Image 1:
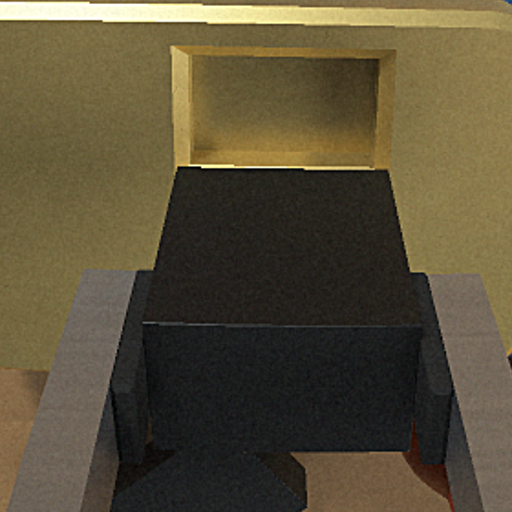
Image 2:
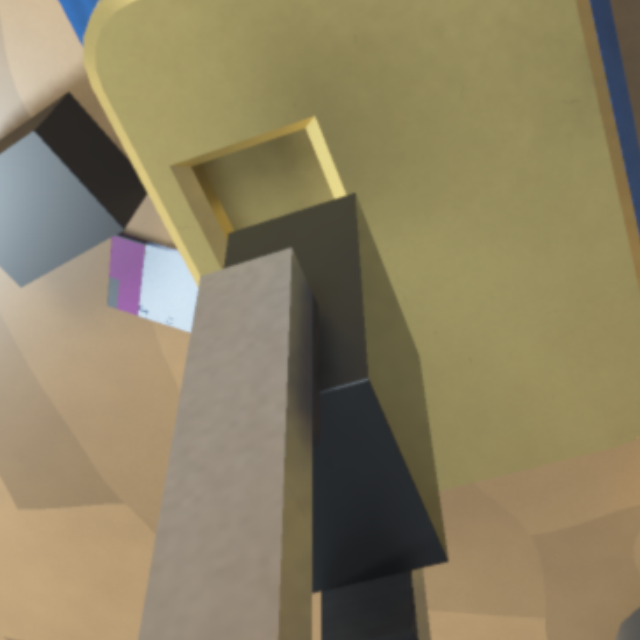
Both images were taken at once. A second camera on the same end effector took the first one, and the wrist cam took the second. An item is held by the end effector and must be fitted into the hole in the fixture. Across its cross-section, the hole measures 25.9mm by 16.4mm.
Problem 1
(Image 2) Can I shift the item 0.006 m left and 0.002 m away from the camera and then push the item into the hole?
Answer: Yes. It's already straight, so go ahead.
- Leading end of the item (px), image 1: (282, 225)
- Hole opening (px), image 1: (282, 118)
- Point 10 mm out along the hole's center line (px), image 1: (282, 149)
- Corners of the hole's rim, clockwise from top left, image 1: (186, 59), (381, 63), (375, 174), (189, 171)
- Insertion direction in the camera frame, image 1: [-0.08, -0.32, 0.94]
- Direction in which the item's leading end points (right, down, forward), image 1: [-0.08, -0.32, 0.94]
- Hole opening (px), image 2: (282, 234)
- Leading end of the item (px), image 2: (328, 296)
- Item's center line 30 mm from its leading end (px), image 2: (331, 478)
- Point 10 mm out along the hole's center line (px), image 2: (280, 274)
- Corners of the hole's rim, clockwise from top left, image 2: (189, 173), (305, 134), (369, 289), (262, 321)
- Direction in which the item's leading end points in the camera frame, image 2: [0.01, -0.57, 0.82]
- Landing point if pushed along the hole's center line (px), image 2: (326, 219)
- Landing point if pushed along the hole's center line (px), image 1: (282, 161)
